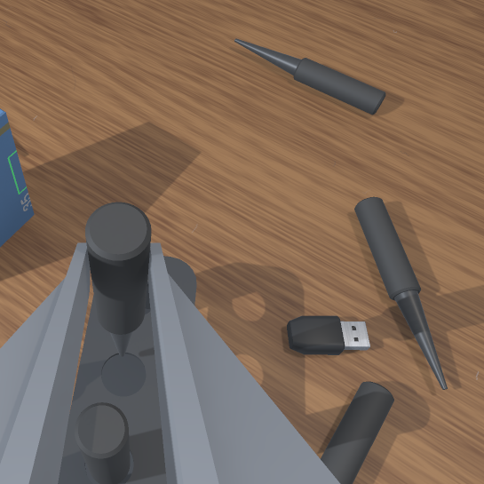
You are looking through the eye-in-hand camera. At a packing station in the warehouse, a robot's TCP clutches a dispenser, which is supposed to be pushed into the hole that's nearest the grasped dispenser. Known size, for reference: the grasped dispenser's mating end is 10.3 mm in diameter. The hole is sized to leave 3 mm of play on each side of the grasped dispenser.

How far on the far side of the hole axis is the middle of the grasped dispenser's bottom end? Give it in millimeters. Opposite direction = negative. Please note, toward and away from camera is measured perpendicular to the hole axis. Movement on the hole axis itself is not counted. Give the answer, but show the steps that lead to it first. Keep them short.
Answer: Tip at [122, 353], hole at [123, 374]
Gap along the axis ≈ 5.8 mm
Pushed straight in, it lands at [122, 359]
Its miss has a component of 14.9 px further from the camera
Scale that way ≈ 2.69 px/mm
Offset = 14.9 / 2.69 = 5.5 mm
So: 5.5
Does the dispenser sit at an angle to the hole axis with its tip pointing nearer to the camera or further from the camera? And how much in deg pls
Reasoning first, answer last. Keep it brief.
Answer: Tip at [122, 353]
50 mm back along its center line: [120, 304]
If it were straight, that would be at [118, 293]
The difference has a component of 10.6 px nearer to the camera
At about 3.27 px/mm, that's 10.6 / 3.27 = 3.2 mm
Its top leans asin(3.2 / 50) = 4° that way, so its tip points further from the camera
So: 4° further
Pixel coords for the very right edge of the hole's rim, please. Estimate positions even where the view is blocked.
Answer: [146, 372]
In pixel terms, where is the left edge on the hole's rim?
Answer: [101, 375]
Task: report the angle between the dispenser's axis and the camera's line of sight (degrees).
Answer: 16
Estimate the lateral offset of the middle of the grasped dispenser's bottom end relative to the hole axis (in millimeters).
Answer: 5.5
